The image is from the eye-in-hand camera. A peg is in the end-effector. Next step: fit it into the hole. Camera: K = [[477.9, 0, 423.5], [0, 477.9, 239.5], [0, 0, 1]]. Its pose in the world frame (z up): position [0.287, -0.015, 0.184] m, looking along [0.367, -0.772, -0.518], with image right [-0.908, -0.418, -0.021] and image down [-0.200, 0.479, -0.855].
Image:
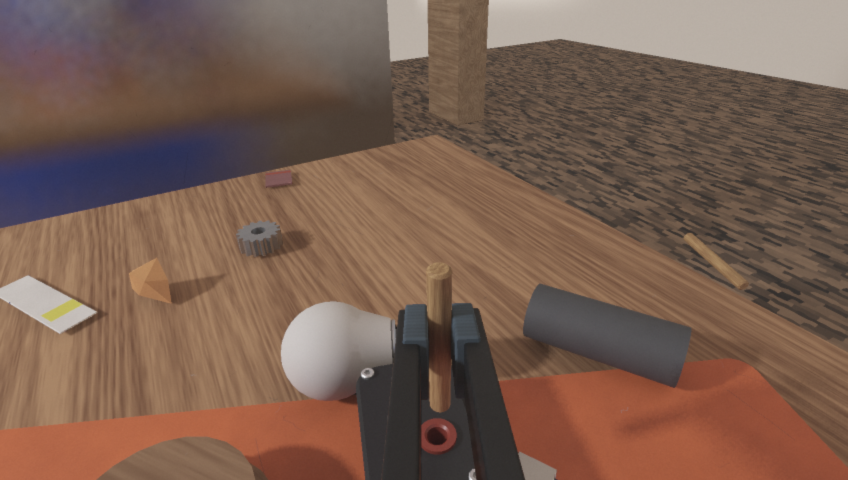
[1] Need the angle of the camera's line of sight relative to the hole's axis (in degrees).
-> 36.6 degrees

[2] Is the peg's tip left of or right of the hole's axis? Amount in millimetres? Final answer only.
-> right, 1.1 mm

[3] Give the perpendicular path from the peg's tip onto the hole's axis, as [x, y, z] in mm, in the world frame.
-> [1.5, -0.8, 0.0]

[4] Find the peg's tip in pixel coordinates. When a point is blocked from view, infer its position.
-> [440, 404]

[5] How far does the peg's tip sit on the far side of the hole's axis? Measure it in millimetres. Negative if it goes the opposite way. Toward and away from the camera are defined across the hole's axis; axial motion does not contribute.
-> -1.4

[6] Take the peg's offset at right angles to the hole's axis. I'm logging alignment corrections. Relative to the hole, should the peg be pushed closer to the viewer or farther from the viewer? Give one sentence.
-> It should be pushed farther from the viewer.

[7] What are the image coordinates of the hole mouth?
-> [437, 434]

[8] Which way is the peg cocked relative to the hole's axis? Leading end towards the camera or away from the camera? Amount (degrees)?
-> away, 4.8 degrees

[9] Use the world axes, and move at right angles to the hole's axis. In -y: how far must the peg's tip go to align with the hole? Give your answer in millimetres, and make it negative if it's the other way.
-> +0.8

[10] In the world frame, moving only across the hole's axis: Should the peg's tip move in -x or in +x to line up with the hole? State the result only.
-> +x

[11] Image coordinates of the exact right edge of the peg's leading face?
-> [447, 404]

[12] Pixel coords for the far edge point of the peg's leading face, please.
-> [440, 398]

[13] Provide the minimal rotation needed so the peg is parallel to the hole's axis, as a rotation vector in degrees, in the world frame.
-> [4, 2, 0]

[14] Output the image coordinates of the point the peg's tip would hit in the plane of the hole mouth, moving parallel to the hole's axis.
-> [440, 437]
